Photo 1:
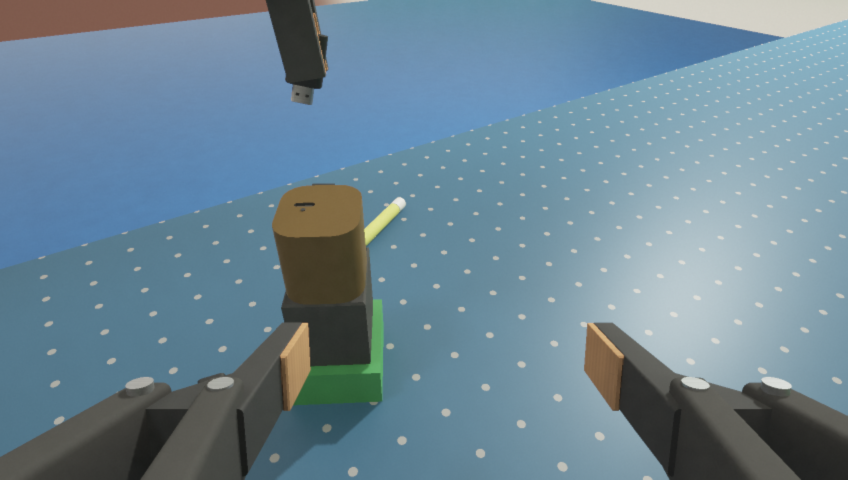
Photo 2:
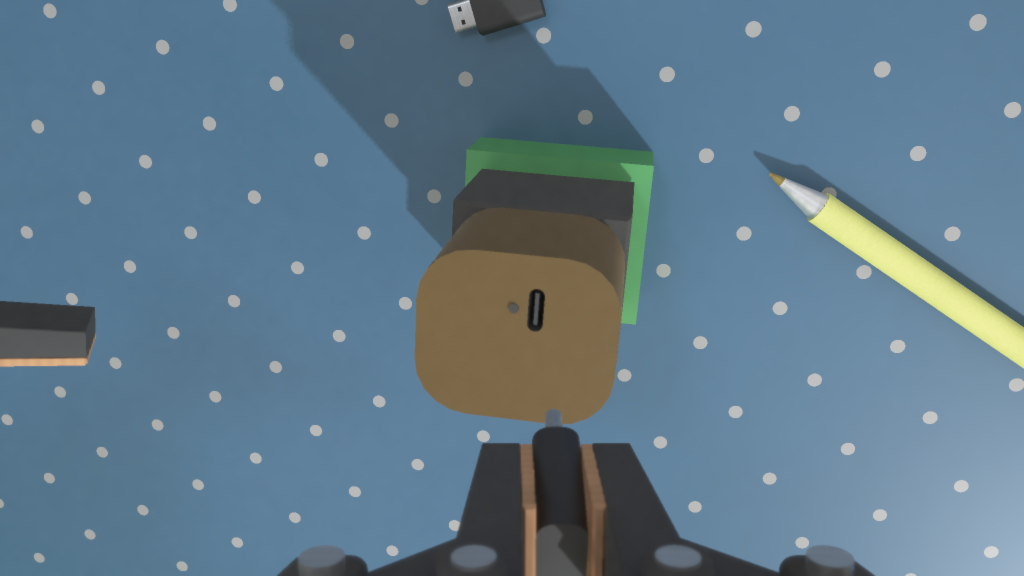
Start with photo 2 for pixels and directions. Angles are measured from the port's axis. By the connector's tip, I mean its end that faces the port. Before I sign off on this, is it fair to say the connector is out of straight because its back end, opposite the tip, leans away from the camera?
Yes
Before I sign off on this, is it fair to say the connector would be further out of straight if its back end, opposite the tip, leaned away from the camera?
Yes
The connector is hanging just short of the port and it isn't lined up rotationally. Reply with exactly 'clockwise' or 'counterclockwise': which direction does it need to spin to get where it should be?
clockwise
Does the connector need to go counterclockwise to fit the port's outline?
No
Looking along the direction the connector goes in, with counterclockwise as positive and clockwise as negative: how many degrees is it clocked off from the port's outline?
3°
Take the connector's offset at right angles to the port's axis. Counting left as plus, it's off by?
-8.2 mm
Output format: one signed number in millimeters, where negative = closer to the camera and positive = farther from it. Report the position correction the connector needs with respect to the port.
-2.1
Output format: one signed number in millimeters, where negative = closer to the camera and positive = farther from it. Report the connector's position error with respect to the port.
2.1
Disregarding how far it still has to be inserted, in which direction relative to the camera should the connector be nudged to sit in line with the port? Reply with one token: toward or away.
toward
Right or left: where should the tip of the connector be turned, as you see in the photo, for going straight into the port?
right
